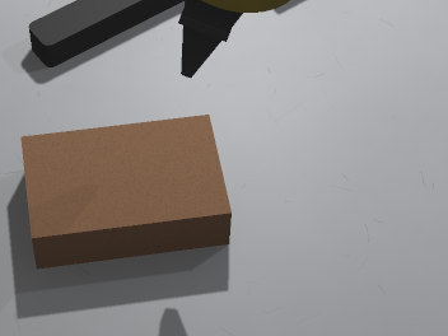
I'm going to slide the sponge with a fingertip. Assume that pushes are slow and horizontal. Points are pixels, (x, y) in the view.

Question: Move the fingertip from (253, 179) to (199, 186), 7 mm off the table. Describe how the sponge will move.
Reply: It slides along with almost no turn.
